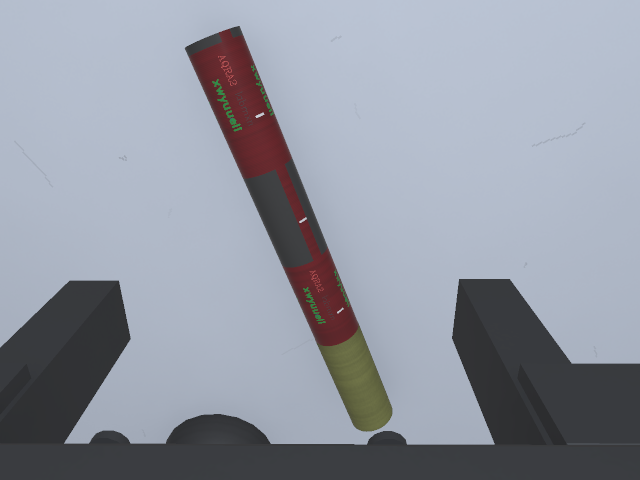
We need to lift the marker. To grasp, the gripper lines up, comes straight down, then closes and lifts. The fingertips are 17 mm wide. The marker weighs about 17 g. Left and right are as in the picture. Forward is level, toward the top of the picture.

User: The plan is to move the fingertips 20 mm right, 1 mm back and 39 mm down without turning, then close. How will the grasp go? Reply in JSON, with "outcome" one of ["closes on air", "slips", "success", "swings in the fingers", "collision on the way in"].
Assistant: {"outcome": "success"}

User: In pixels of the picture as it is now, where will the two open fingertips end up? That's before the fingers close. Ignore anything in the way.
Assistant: [232, 248] and [485, 247]

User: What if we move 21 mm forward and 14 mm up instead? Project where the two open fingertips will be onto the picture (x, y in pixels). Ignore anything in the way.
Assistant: [83, 257] and [482, 256]
